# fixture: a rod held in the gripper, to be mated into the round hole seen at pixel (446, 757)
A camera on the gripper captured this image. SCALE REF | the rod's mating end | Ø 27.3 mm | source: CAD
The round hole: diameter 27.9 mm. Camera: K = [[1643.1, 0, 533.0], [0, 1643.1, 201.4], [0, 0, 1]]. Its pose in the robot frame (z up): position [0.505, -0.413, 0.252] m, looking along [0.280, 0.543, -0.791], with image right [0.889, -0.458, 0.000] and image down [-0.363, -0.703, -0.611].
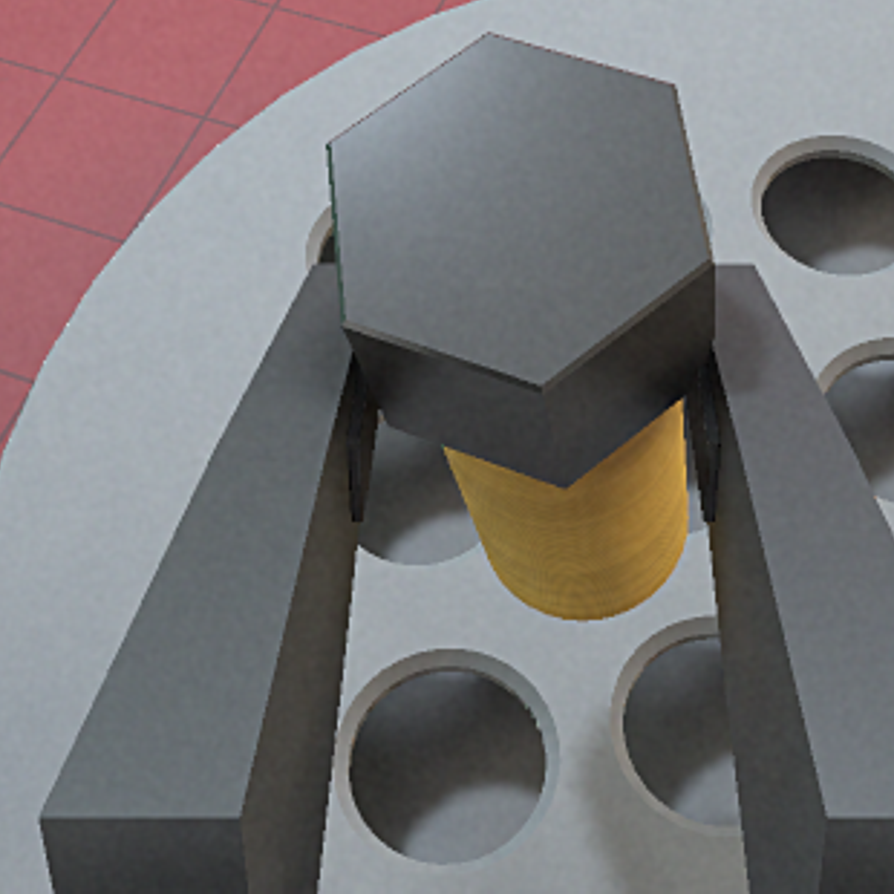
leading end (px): [584, 517]
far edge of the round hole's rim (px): [446, 661]
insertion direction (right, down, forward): [0.00, 0.61, 0.79]
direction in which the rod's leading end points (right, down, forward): [0.10, 0.49, 0.86]
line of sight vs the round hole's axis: 19°
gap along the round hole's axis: 32.8 mm
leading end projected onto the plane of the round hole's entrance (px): [578, 619]

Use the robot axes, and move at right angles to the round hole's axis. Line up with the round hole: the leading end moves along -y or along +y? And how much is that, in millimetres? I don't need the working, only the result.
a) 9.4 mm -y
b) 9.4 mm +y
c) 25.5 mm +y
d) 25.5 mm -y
a

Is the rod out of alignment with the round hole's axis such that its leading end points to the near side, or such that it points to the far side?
far side

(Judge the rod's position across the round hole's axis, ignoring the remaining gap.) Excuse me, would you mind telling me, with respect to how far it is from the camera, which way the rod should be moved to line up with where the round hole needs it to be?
Nearer the camera

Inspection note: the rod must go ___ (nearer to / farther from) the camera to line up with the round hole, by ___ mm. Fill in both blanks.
Nearer to, 19.6 mm

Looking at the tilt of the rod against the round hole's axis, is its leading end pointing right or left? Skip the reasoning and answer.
right

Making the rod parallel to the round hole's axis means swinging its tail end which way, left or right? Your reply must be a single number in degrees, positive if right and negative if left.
6

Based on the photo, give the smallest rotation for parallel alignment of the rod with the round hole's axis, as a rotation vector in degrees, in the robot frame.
[-4, 9, 0]

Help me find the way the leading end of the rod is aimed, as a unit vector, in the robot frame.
[0.15, 0.08, -0.99]
